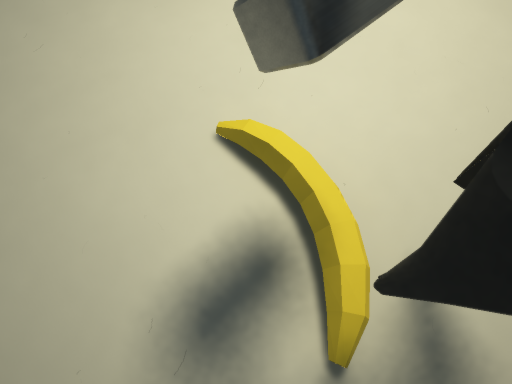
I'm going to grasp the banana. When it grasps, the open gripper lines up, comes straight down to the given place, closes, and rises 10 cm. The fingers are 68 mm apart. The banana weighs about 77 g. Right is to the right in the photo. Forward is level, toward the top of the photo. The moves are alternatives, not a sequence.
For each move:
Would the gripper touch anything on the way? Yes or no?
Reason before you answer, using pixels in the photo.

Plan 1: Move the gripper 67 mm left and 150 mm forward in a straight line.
Path of the gripper's tip: [424, 229] to [274, 31]
Height above the table: 53 mm to 53 mm
Nothing is in the way.
Answer: No

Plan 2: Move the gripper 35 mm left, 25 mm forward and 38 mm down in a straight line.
Path of the gripper's tip: [424, 229] to [326, 212]
Height above the table: 53 mm to 16 mm
Nothing is in the way.
Answer: No

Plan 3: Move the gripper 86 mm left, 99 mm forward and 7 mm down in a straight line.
Path of the gripper's tip: [424, 229] to [247, 89]
Height above the table: 53 mm to 46 mm
Nothing is in the way.
Answer: No
